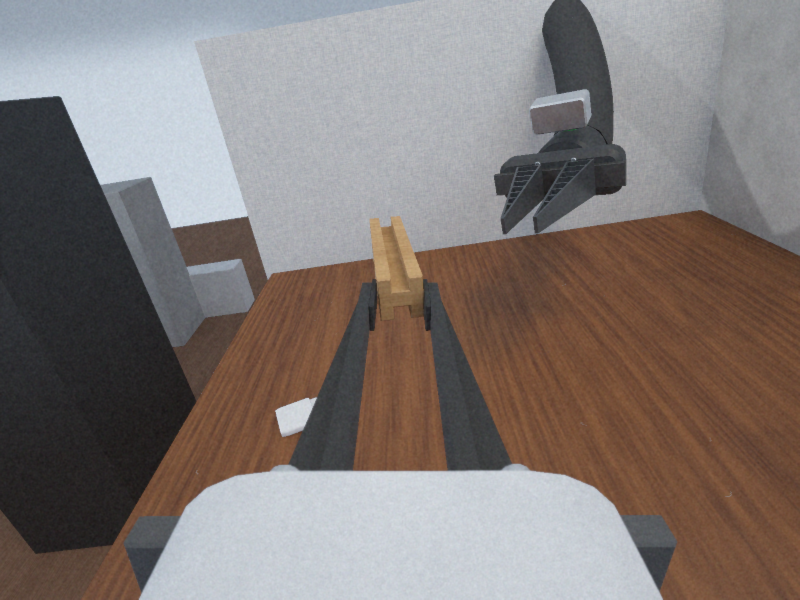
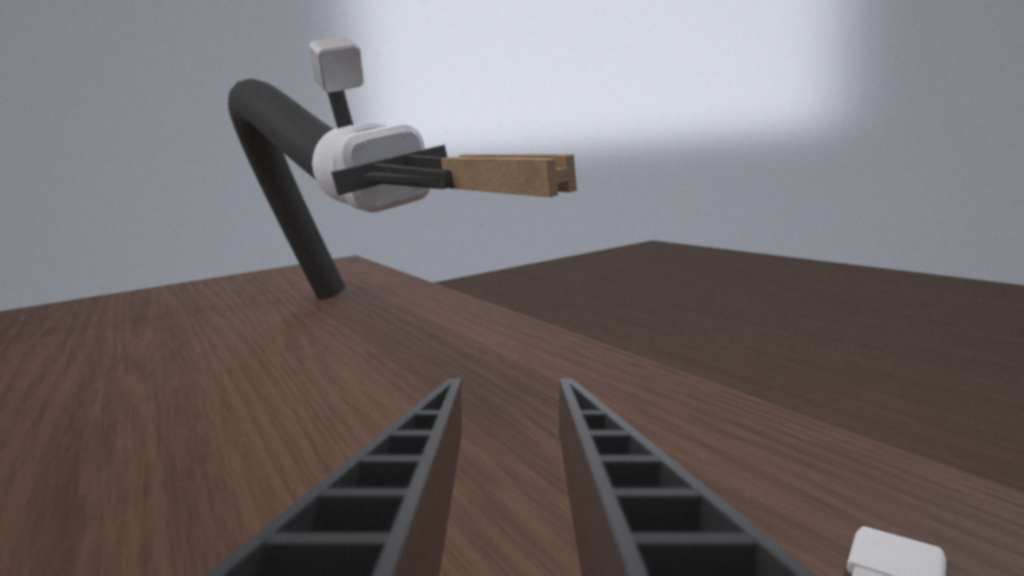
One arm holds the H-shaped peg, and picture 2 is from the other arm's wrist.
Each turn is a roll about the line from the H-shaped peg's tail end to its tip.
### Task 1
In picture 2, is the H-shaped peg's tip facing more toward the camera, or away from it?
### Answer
Toward
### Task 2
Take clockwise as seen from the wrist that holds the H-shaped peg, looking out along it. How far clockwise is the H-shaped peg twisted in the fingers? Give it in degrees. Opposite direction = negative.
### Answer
-4
